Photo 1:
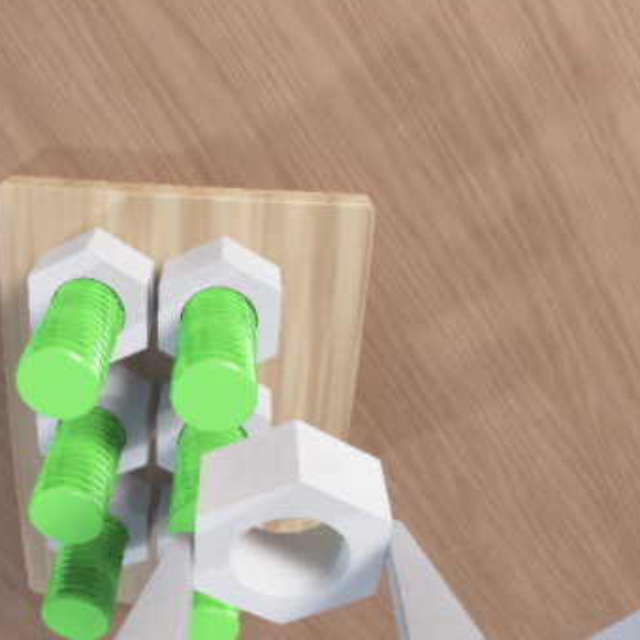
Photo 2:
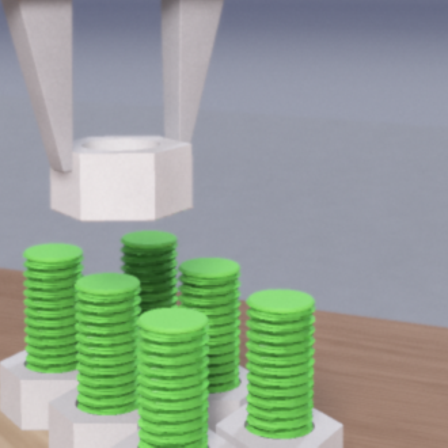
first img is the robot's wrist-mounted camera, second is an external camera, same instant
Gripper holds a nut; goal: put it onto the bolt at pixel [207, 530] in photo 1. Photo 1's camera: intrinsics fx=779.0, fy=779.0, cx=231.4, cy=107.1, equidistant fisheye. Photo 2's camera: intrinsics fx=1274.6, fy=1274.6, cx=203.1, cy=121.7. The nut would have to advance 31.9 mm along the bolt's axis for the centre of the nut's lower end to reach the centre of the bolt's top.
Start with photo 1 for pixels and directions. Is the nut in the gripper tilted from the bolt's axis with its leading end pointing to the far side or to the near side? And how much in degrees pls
2° to the near side
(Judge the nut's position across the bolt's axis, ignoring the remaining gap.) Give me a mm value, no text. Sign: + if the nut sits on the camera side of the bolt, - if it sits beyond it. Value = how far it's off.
39
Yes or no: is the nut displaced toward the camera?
Yes
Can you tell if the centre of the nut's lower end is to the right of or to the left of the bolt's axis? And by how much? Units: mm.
17 mm right
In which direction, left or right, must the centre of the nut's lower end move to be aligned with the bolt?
Left
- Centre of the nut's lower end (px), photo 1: (287, 495)
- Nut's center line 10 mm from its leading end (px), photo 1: (288, 531)
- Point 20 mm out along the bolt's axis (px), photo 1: (203, 587)
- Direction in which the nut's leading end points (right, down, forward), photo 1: [0.03, -0.23, 0.97]
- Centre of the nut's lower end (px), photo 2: (121, 208)
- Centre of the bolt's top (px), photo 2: (107, 281)
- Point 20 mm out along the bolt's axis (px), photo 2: (107, 216)
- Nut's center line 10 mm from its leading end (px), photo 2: (121, 171)
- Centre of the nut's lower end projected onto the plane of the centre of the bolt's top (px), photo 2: (122, 325)
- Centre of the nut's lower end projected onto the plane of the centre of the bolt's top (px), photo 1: (280, 404)
